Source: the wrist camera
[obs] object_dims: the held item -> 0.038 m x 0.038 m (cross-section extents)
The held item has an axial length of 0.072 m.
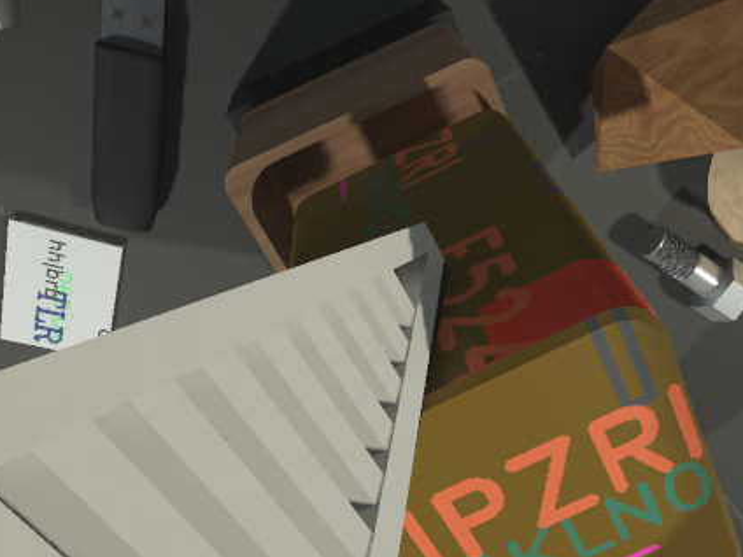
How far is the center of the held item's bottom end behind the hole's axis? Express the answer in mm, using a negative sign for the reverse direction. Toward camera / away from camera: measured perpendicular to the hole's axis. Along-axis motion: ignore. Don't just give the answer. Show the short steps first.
Tip at [445, 256], hole at [411, 241]
Gap along the axis ≈ 12.8 mm
Pushed straight in, it lands at [435, 230]
Its miss has a component of 3.8 px toward the viewer
Scale that way ≈ 5.32 px/mm
Offset = 3.8 / 5.32 = 0.7 mm
=> -0.7

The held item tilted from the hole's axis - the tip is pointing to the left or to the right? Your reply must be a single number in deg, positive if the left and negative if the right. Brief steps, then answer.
Tip at [445, 256]
50 mm back along its center line: [494, 415]
If it were straight, that would be at [501, 411]
The difference has a component of 8.0 px to the left
At about 8.37 px/mm, that's 8.0 / 8.37 = 1.0 mm
Its rear end leans asin(1.0 / 50) = 1° that way, so its tip points to the right
=> -1

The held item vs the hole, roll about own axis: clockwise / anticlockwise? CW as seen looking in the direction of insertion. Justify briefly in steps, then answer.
Across its tip, its midline runs from [349, 302] to [542, 209]
Matched to the hole, that would run from [347, 299] to [543, 212]
So it's rolled about 2° anticlockwise
=> anticlockwise

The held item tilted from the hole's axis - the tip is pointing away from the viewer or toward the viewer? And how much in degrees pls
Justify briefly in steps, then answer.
Tip at [445, 256]
50 mm back along its center line: [494, 415]
If it were straight, that would be at [501, 411]
The difference has a component of 1.4 px away from the viewer
At about 6.94 px/mm, that's 1.4 / 6.94 = 0.2 mm
Its rear end leans asin(0.2 / 50) = 0° that way
=> 0°

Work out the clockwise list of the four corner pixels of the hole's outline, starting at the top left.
[232, 180], [476, 67], [563, 292], [358, 385]

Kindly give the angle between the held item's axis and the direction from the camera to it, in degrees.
23°

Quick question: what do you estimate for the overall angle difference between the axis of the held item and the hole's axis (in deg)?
1°
